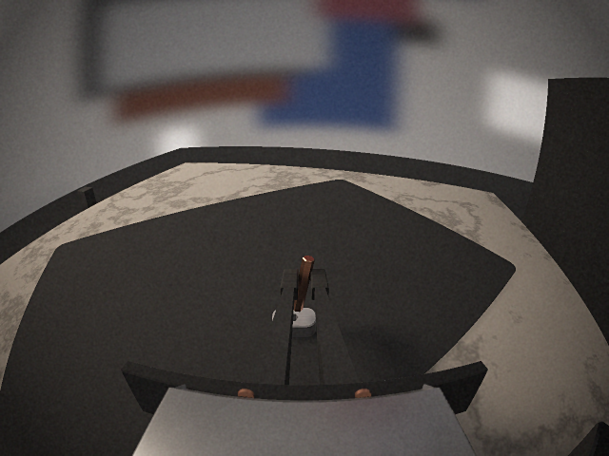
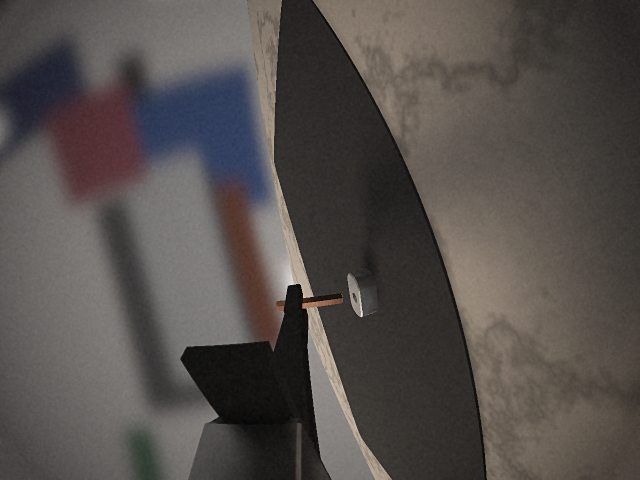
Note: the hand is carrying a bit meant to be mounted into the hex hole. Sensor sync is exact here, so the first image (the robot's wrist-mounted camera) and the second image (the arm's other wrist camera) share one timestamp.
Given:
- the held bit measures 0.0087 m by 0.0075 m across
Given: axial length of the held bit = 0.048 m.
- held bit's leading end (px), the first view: (297, 308)
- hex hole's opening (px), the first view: (292, 317)
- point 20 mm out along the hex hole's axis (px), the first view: (292, 299)
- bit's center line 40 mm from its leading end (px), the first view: (306, 268)
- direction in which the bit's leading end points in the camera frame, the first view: [-0.18, 0.89, 0.42]
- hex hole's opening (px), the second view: (354, 297)
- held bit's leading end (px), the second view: (341, 298)
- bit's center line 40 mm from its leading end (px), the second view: (288, 305)
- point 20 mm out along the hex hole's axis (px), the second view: (330, 306)
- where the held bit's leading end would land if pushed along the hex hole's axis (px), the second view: (354, 293)
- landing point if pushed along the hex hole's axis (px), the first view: (297, 317)
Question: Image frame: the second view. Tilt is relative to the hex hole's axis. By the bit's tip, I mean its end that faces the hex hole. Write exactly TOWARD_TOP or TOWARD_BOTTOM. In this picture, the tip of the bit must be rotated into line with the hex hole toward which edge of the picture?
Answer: TOWARD_TOP
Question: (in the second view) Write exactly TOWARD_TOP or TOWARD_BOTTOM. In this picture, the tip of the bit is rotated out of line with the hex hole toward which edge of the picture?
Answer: TOWARD_BOTTOM
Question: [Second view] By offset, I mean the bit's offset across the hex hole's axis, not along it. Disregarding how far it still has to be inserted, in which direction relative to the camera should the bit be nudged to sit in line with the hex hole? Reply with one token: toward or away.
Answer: away
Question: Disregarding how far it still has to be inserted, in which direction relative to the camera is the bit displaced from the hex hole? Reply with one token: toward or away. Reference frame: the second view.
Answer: toward
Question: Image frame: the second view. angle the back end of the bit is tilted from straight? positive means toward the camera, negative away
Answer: +4°
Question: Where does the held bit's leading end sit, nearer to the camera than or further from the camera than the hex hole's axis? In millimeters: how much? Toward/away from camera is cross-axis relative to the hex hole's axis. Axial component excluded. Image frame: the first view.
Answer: nearer, 0.5 mm
